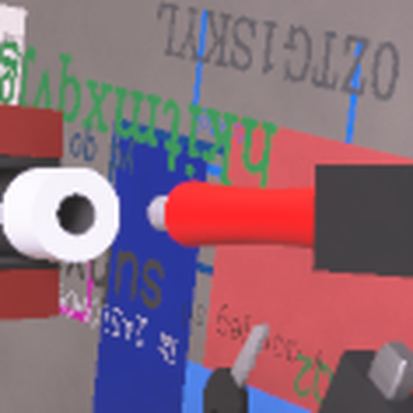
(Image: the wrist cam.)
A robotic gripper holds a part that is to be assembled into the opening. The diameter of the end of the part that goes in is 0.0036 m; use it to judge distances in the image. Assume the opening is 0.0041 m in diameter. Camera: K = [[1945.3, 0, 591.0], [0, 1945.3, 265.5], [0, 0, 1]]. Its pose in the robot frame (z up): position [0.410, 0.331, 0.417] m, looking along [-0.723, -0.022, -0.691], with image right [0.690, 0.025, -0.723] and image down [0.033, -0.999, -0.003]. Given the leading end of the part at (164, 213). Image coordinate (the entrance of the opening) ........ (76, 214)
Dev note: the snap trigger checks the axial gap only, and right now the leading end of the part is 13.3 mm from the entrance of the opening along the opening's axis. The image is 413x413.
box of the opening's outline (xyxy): [58, 195, 94, 233]
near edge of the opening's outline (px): (58, 213)
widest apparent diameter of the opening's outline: 39 px
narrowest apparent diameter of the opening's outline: 36 px
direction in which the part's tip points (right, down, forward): [-0.62, -0.04, 0.78]
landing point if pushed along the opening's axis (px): (104, 211)
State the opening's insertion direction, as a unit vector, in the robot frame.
[-1.00, 0.00, -0.06]
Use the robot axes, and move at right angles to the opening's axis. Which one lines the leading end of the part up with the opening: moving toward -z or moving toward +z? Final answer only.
+z
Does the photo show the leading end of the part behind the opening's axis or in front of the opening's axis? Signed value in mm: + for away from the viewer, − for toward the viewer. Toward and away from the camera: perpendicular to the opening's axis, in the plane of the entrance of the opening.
3.2
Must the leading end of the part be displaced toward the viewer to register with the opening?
yes
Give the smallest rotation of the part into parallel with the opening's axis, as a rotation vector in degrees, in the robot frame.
[0, 2, 0]
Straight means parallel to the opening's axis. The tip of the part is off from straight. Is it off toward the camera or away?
away
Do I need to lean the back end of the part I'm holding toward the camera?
No.
